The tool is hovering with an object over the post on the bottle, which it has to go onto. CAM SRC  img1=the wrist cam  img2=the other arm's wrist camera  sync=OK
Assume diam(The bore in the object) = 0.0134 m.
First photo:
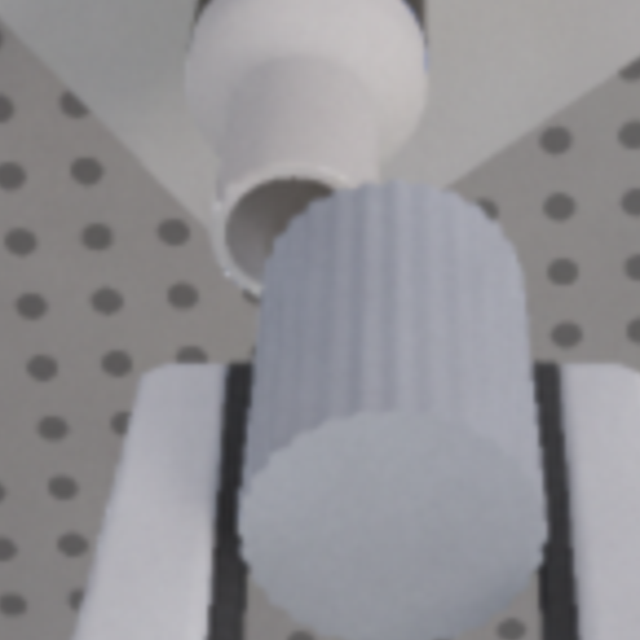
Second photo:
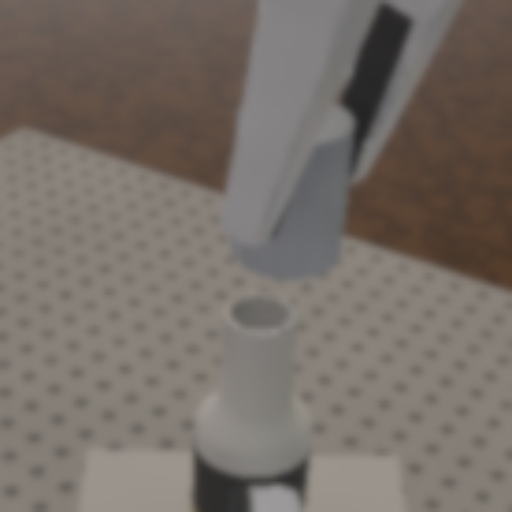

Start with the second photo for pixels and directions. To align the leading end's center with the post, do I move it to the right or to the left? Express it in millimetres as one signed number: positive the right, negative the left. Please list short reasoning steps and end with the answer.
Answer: Leading end at (285, 250), post at (260, 312)
Gap along the axis ≈ 7.8 mm
Pushed straight on, it lands at (282, 292)
Its miss has a component of 20.7 px to the right
Scale that way ≈ 6.31 px/mm
Offset = 20.7 / 6.31 = 3.3 mm
So: -3.3

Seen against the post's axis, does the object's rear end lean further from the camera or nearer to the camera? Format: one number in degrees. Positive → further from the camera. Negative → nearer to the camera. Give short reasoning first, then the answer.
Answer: Leading end at (285, 250)
10 mm back along its center line: (289, 193)
If it were straight, that would be at (288, 193)
The difference has a component of 0.5 px nearer to the camera
At about 3.05 px/mm, that's 0.5 / 3.05 = 0.2 mm
Its rear end leans asin(0.2 / 10) = 1° that way, so its leading end points further from the camera
So: -1

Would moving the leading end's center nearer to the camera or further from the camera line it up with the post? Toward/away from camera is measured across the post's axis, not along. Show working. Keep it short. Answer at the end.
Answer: The second photo: leading end at (285, 250), post at (260, 312)
The first photo: leading end at (392, 289), post at (293, 235)
Let g be the gap along the axis, d the offset away from the second photo's camera, and s the offset to the right in the second photo
s ≈ 3.3 mm
In the second photo it looks 9.9 mm out along the axis: 0.84 g + 0.55 d - 0.01 s = 9.9
In the first photo it looks 3.1 mm out along the axis: 0.55 g - 0.53 d + 0.64 s = 3.1
Solving: g = 7.8 mm, d = 6.2 mm
So: Nearer
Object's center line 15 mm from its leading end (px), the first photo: (392, 441)
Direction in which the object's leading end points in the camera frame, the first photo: [0.00, -0.40, 0.92]
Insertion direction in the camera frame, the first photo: [0.00, -0.37, 0.93]
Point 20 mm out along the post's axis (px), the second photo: (266, 198)
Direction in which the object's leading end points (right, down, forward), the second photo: [0.01, 0.89, 0.47]
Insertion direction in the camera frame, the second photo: [0.03, 0.89, 0.45]
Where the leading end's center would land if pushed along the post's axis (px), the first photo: (392, 225)
